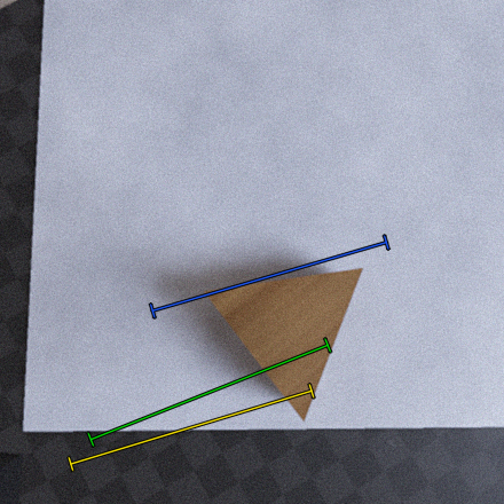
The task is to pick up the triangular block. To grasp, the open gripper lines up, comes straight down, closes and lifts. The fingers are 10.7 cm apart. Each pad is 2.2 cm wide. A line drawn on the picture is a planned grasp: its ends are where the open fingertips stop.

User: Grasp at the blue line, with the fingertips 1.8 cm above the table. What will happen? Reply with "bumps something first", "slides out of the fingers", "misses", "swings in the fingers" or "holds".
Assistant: holds
